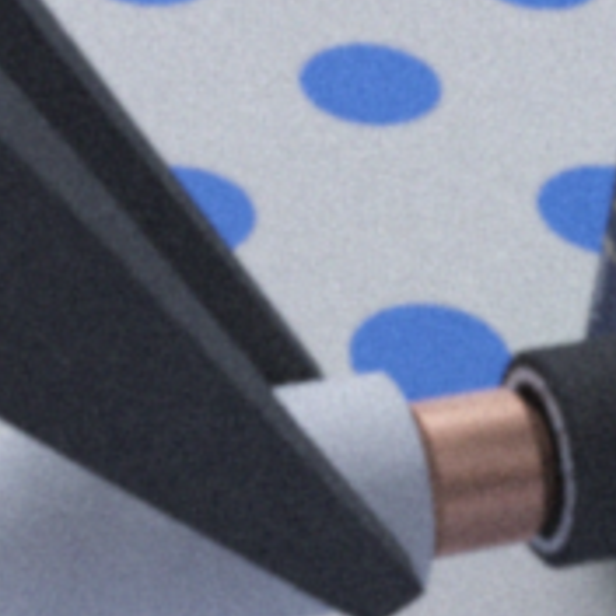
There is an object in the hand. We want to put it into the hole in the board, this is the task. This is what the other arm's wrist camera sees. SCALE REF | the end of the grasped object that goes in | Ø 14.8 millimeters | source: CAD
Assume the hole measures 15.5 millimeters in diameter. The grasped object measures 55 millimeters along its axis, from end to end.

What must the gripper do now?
It's lined up and straight, so push it straight in.
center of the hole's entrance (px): (535, 461)
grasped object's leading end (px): (533, 462)
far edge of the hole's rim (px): (507, 466)
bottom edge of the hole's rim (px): (548, 541)
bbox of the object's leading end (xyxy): [513, 408, 555, 516]
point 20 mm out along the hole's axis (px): (334, 496)
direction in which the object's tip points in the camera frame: [0.93, -0.20, 0.29]
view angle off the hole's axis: 69°
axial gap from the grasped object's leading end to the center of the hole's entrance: 0.2 mm
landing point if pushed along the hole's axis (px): (535, 462)
